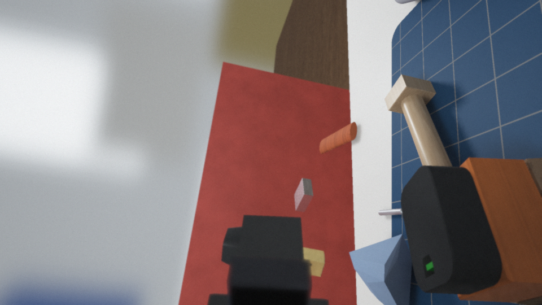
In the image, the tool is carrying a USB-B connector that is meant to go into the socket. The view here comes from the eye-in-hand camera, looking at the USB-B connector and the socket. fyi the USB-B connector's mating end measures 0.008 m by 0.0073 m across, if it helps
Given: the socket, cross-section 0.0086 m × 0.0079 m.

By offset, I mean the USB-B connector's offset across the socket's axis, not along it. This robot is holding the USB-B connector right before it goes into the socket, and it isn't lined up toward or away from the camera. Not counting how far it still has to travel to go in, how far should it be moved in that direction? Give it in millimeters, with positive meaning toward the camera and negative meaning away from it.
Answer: -3 mm

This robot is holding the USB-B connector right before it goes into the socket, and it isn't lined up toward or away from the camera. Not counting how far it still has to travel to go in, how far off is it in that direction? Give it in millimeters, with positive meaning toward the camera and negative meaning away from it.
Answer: +3 mm

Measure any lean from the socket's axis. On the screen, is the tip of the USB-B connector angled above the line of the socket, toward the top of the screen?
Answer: No

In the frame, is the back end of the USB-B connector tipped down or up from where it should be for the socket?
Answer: up

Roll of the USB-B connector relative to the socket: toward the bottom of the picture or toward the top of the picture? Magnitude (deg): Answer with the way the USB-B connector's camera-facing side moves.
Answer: Up, 26 degrees
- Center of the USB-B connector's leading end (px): [322, 262]
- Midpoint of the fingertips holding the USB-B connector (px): [271, 242]
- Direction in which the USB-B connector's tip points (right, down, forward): [0.98, 0.17, -0.04]
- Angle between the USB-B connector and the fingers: 95 degrees
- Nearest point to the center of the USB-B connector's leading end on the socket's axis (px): [321, 260]
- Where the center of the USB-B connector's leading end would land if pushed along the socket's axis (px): [431, 267]
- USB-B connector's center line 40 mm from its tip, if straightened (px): [223, 258]
